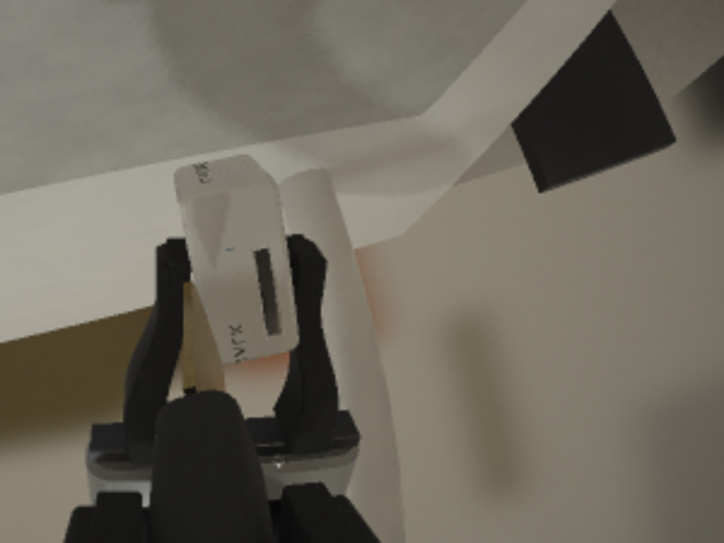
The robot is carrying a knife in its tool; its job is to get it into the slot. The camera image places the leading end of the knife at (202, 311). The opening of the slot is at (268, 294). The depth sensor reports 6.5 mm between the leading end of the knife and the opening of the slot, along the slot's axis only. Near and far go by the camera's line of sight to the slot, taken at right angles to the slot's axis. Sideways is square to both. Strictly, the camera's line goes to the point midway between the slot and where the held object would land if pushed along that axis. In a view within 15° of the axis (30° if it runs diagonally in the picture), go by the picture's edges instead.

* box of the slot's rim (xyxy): [254, 248, 281, 337]
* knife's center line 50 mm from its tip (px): (210, 429)
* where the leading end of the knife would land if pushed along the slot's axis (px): (200, 300)
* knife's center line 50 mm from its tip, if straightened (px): (227, 434)
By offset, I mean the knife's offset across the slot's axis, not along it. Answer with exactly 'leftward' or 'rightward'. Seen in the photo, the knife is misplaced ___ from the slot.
leftward
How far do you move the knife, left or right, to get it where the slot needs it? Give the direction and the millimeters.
17.5 mm right
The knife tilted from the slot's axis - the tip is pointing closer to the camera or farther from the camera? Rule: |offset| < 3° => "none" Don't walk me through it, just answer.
none
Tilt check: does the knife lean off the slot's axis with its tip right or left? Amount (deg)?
right, 3°
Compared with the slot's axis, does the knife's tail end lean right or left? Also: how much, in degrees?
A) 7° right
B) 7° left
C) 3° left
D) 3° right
C
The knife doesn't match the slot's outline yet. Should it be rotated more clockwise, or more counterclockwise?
It should be rotated more clockwise.
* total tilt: 4°
